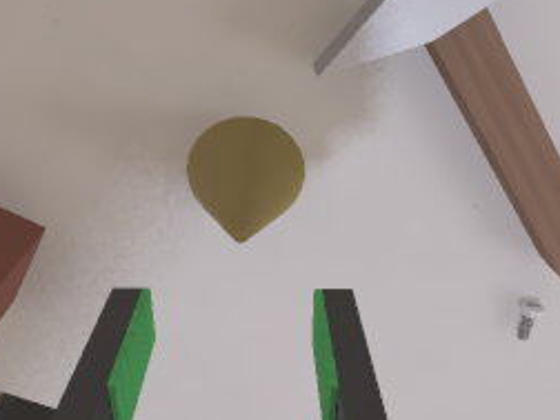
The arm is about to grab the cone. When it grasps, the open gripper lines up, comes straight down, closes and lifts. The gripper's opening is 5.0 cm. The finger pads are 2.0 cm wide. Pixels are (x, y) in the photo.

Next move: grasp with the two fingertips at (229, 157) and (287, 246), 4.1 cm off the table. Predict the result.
It's held firmly, and lifts cleanly.
